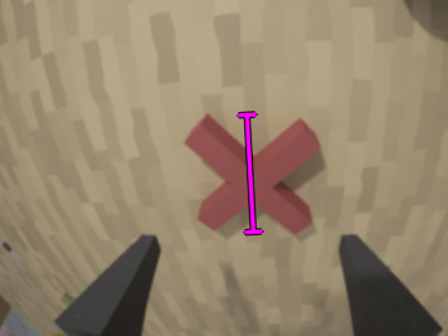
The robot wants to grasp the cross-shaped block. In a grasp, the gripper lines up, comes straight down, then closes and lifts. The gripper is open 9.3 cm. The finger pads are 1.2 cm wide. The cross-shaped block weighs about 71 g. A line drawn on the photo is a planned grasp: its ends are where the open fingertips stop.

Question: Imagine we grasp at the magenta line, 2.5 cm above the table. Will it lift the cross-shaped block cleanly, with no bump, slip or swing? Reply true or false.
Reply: false
